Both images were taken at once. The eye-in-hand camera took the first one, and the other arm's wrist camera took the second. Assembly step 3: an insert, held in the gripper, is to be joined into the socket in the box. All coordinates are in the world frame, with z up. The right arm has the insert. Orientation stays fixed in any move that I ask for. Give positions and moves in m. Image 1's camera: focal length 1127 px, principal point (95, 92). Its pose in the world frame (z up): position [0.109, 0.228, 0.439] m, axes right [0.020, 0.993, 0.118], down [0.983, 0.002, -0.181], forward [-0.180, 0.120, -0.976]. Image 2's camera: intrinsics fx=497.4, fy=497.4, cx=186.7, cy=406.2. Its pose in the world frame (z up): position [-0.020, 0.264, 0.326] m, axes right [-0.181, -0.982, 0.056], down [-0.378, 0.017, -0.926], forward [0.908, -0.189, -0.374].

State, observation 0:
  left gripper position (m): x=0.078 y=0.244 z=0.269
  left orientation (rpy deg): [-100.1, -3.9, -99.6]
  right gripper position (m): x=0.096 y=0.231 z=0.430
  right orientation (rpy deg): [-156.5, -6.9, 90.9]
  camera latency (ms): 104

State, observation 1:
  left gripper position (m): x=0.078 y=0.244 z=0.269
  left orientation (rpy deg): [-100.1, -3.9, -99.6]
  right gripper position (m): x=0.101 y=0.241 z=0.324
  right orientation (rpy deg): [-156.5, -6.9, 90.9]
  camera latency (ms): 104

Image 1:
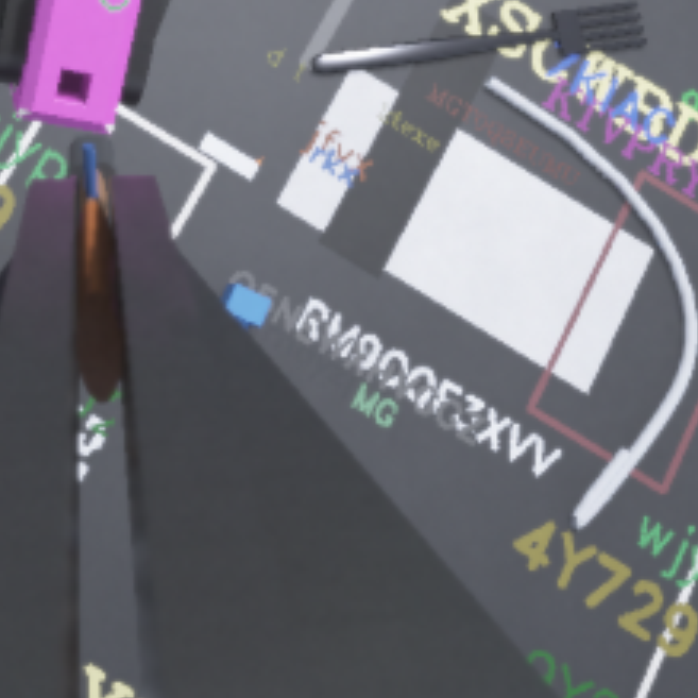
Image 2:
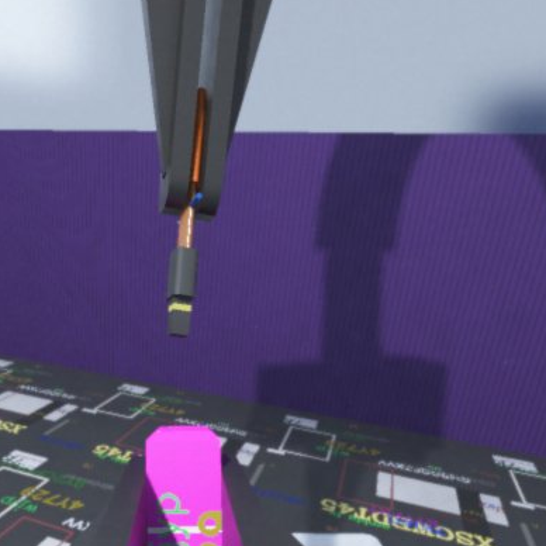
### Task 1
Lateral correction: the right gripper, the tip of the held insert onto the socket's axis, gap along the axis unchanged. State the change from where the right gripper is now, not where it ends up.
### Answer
x=-0.003 y=0.000 z=0.001
